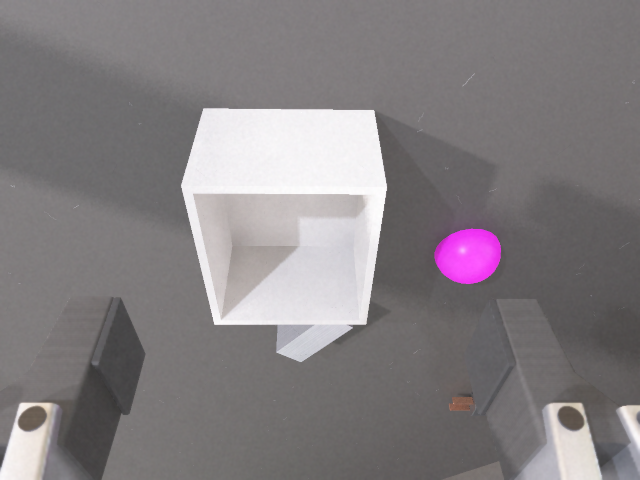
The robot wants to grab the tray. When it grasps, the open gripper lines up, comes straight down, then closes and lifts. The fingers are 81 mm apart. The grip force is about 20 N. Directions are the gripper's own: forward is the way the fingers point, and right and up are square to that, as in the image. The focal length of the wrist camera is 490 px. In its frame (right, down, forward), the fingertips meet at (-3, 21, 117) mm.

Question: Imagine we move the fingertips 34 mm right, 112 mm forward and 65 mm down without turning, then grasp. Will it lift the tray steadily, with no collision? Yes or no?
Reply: Yes
